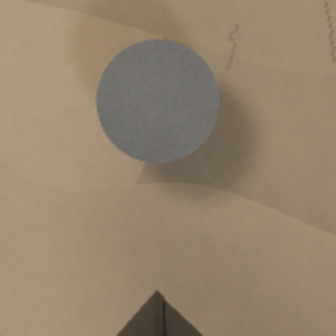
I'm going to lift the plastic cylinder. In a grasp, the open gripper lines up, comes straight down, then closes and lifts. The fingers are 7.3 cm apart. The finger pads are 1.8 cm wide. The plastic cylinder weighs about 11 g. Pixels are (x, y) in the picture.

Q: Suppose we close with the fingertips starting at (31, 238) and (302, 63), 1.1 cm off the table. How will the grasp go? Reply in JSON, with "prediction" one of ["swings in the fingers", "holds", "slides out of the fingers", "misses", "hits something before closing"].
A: {"prediction": "holds"}
